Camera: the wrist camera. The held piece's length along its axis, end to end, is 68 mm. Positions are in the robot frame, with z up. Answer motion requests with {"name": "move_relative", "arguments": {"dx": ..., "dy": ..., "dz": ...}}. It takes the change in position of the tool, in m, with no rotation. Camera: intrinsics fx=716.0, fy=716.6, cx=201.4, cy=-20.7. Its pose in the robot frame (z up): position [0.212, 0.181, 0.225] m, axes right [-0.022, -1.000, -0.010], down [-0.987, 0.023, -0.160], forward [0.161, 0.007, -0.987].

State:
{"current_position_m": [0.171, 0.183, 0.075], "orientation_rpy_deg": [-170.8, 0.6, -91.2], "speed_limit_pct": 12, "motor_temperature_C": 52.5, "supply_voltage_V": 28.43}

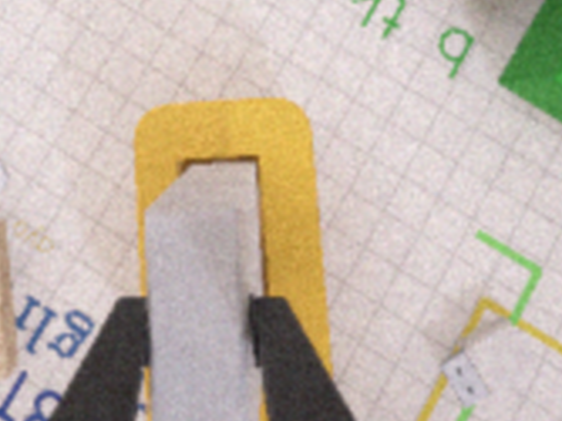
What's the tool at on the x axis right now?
0.171 m
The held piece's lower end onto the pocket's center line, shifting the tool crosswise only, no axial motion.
{"name": "move_relative", "arguments": {"dx": -0.002, "dy": 0.001, "dz": 0.000}}
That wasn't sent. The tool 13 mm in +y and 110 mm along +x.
{"name": "move_relative", "arguments": {"dx": 0.110, "dy": 0.013, "dz": 0.000}}
